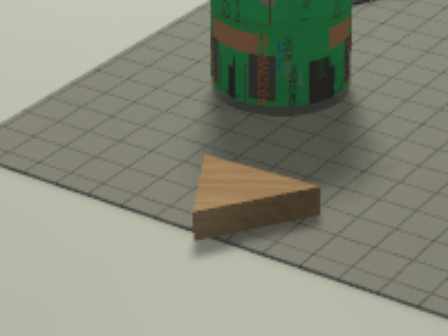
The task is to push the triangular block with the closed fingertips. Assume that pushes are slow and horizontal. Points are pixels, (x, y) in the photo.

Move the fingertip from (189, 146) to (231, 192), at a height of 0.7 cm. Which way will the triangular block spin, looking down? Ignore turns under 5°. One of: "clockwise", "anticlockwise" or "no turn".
anticlockwise
